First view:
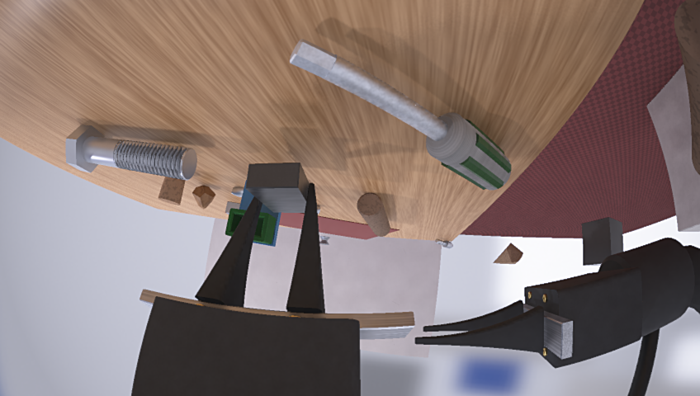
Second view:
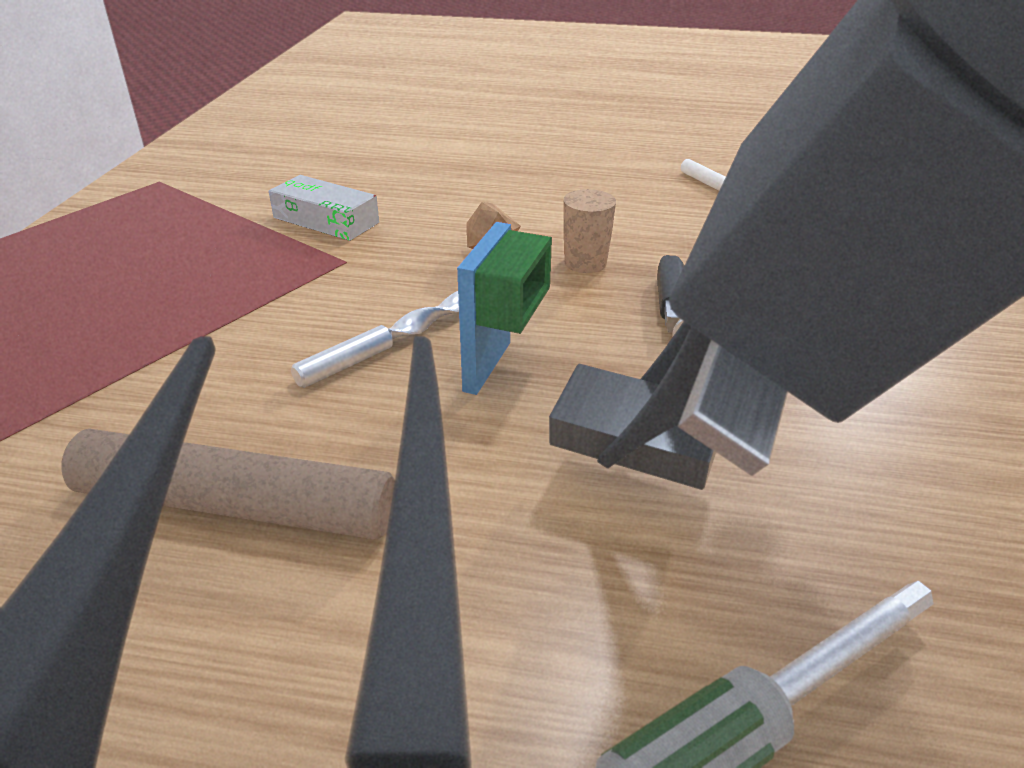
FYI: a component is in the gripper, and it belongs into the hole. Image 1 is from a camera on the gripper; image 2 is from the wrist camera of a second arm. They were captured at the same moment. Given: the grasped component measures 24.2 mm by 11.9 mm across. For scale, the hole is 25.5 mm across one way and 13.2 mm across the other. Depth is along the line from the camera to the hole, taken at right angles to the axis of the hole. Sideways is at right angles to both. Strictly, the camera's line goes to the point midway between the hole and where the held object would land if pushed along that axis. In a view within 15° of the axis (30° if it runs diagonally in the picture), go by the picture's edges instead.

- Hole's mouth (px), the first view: [246, 224]
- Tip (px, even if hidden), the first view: [293, 203]
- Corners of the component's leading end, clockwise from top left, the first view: [276, 194], [312, 194], [312, 212], [274, 211]
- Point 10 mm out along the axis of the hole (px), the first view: [239, 221]
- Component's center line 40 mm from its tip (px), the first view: [275, 180]
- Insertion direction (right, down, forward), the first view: [0.07, 0.28, 0.96]
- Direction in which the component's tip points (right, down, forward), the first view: [0.00, 0.29, 0.96]
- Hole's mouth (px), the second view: [536, 284]
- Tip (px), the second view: [563, 403]
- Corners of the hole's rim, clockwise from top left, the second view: [548, 249], [547, 283], [523, 320], [524, 285]
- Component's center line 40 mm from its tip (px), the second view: [694, 439]
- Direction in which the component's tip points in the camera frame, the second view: [-0.92, -0.25, 0.31]
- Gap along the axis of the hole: 22.3 mm
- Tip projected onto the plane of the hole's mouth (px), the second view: [493, 387]
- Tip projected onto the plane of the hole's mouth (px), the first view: [302, 211]

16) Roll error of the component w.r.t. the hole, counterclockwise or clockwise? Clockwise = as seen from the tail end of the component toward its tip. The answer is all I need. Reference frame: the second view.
Counterclockwise

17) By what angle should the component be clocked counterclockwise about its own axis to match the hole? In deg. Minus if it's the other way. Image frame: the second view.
-7

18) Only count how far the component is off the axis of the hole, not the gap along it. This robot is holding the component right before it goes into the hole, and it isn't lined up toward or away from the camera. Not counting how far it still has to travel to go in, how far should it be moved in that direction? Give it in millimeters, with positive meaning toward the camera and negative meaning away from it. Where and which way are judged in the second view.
-25.0 mm

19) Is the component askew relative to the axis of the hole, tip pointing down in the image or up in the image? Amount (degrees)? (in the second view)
Up, 3 degrees

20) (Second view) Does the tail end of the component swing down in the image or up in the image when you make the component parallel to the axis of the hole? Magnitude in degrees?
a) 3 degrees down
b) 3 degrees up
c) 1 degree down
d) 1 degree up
b

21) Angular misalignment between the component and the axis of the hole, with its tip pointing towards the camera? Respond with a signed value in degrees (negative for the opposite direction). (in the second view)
-3

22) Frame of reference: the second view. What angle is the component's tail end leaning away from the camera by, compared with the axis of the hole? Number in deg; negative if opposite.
-3
